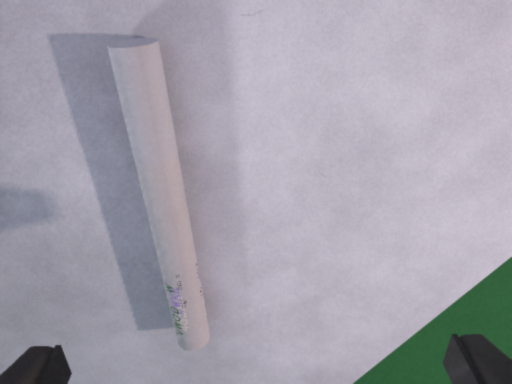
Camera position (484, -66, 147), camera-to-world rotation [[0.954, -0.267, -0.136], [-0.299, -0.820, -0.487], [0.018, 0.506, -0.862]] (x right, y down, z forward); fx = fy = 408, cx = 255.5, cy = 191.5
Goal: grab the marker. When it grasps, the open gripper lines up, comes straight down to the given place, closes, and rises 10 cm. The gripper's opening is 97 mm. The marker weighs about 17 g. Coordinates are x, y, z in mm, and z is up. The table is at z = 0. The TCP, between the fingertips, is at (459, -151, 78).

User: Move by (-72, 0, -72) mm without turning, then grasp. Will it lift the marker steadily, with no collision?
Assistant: Yes

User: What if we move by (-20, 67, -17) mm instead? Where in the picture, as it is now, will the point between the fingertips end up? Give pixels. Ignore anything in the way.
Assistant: (74, 115)

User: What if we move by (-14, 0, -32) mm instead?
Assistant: (215, 279)

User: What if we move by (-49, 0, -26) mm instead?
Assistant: (112, 318)

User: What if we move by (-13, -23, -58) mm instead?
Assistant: (240, 275)
